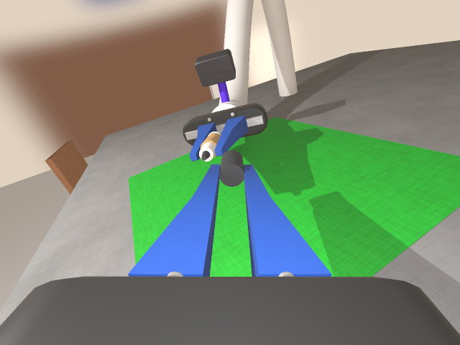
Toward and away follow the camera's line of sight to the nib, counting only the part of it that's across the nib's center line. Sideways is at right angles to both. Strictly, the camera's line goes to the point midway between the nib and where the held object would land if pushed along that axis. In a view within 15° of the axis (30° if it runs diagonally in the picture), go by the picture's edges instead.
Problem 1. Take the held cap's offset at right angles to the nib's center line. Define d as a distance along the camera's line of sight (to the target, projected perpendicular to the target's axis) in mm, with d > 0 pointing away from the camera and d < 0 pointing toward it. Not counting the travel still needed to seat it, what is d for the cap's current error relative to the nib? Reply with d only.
-12.2

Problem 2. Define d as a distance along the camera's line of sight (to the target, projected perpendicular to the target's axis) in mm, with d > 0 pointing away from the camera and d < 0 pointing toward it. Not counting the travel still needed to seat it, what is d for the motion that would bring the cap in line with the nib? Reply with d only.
12.2

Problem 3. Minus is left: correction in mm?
-23.4 mm

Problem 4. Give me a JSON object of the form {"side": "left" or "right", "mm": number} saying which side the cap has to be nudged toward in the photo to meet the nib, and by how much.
{"side": "left", "mm": 23.4}

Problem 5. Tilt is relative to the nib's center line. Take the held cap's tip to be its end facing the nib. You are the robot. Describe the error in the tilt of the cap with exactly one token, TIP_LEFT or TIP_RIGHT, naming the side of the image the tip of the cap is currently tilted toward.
TIP_LEFT

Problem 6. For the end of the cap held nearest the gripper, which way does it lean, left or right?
right
